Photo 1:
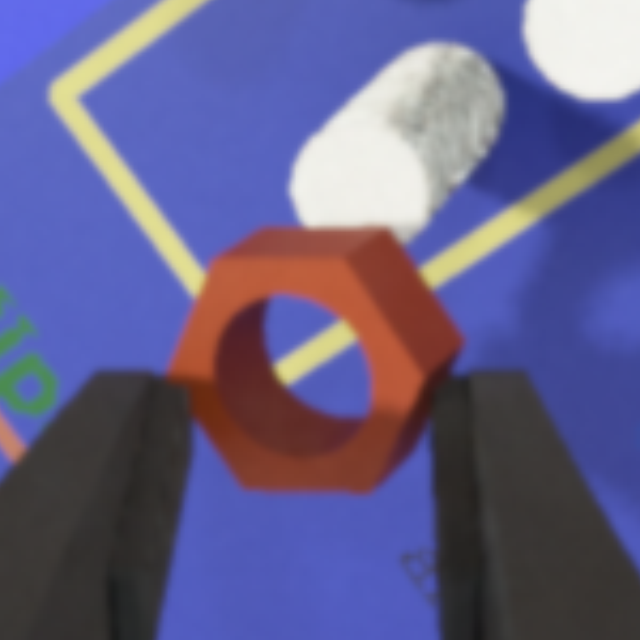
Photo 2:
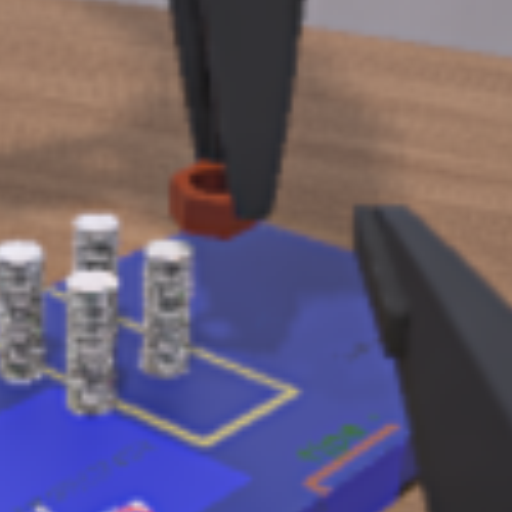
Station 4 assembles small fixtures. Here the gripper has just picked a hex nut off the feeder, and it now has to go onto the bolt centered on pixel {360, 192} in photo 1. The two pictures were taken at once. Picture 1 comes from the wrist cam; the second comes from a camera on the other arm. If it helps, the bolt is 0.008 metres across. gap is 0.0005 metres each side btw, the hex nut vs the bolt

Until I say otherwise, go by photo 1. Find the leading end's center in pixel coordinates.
(340, 338)

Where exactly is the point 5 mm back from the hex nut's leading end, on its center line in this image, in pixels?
(305, 366)

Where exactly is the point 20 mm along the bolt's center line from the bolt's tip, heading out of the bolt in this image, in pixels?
(260, 296)

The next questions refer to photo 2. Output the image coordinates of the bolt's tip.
(169, 248)

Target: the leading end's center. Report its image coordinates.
(212, 219)

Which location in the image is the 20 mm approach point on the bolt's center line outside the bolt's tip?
(174, 129)

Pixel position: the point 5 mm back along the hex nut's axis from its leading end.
(215, 192)

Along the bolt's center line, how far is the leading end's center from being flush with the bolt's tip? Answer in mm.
4.6 mm

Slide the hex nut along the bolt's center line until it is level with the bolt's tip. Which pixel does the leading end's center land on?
(211, 245)

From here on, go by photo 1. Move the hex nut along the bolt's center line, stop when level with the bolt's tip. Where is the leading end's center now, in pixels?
(361, 313)

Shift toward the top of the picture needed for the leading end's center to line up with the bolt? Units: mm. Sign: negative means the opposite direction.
7.0

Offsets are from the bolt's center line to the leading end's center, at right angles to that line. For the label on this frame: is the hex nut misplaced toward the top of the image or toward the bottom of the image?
Bottom

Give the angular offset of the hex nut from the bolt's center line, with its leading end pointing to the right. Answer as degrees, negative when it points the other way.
8

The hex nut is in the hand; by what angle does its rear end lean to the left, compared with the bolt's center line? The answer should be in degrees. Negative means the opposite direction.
8

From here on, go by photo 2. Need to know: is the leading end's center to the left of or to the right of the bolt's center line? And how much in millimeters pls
right, 6.8 mm

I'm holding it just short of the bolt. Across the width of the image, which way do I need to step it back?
To the left.

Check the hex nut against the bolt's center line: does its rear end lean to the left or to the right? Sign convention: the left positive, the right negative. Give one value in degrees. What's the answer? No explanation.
-2
